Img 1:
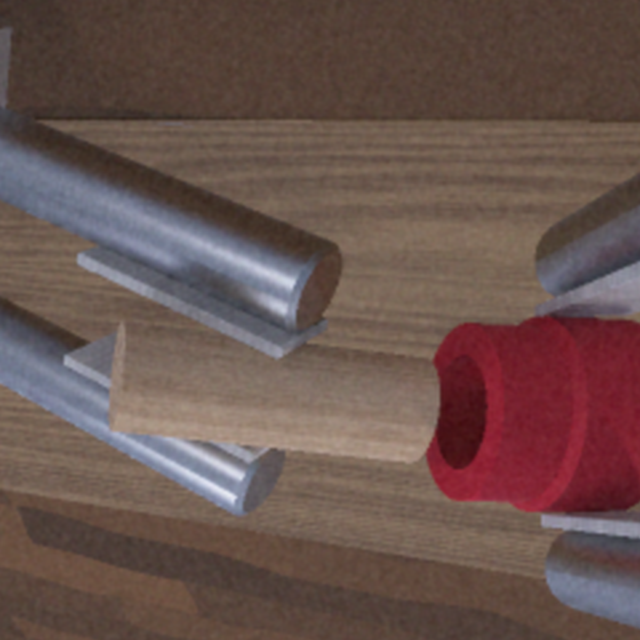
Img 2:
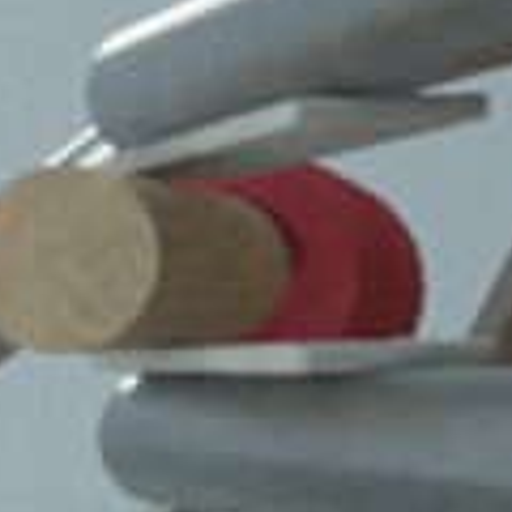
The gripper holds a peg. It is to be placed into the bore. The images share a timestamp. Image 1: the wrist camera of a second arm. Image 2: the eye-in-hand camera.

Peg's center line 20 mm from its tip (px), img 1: x=288, y=395
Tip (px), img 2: x=205, y=270
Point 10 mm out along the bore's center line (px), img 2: x=192, y=268
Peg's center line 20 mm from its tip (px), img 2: x=149, y=266
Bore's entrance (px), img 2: x=221, y=276
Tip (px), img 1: x=416, y=410
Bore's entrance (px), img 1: x=459, y=412

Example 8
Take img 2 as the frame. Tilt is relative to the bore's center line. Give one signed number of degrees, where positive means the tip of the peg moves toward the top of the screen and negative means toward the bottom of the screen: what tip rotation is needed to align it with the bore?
-3

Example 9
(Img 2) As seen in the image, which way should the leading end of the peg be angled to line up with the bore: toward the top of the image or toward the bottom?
bottom

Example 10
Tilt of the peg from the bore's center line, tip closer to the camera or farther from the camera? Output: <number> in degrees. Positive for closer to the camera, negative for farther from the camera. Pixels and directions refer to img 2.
-4

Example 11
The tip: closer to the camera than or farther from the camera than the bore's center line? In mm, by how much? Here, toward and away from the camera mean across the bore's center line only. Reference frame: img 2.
0 mm
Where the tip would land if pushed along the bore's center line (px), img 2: x=224, y=276
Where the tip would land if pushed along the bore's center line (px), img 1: x=458, y=411
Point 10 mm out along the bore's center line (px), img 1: x=396, y=411
